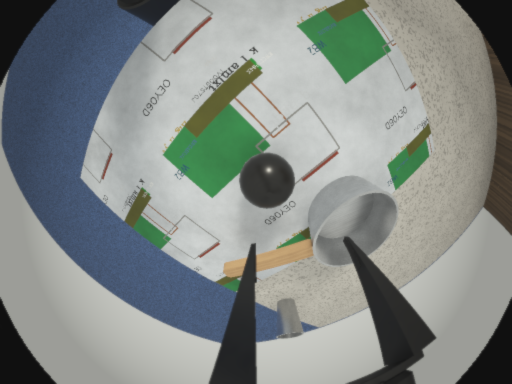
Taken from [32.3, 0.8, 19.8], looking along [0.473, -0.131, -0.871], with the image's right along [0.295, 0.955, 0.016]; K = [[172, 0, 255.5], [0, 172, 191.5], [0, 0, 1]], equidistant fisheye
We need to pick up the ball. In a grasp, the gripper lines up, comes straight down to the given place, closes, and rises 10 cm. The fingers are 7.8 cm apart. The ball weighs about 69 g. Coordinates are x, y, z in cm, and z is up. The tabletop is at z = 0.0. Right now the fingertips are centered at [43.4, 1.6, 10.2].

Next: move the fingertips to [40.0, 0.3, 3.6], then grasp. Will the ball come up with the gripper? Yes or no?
Yes

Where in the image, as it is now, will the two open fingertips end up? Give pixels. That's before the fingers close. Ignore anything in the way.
[233, 179] and [307, 177]

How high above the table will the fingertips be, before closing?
3.6 cm
